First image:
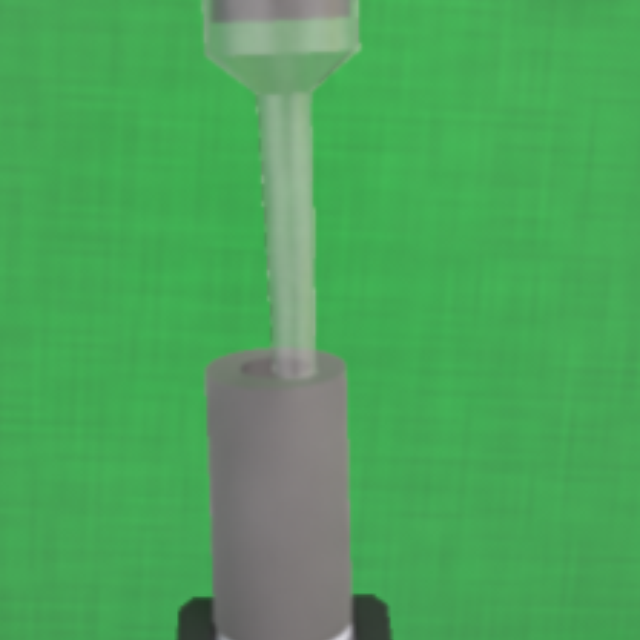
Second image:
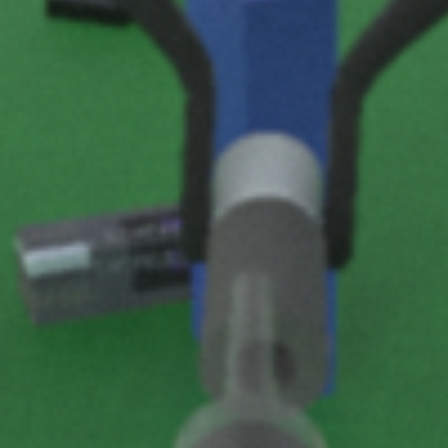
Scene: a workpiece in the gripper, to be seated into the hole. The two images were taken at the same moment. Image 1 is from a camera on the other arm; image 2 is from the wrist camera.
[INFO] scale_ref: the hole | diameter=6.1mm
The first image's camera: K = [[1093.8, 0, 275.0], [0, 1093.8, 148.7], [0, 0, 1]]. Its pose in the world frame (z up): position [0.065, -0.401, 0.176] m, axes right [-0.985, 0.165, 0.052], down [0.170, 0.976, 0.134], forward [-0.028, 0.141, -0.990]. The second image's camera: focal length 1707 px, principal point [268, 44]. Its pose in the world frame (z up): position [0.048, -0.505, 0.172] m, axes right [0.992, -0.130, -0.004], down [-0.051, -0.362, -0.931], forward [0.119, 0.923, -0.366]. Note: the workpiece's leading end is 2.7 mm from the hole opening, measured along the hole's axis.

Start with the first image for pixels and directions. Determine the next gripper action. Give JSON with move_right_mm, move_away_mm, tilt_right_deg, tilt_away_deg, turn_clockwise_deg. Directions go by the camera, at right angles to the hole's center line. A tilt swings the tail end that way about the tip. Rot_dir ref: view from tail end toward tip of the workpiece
{"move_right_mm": -1.5, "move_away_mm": 10.3, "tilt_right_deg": 1, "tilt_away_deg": 0, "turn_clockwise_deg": 0}
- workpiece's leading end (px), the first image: [294, 372]
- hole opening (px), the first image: [275, 367]
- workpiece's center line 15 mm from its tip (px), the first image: [287, 177]
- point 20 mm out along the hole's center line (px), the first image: [268, 135]
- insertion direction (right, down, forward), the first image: [0.03, 0.99, 0.10]
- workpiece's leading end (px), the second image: [251, 287]
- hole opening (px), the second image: [264, 367]
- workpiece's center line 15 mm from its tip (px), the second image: [250, 385]
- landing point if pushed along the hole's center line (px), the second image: [252, 271]
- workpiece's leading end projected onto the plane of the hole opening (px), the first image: [295, 406]
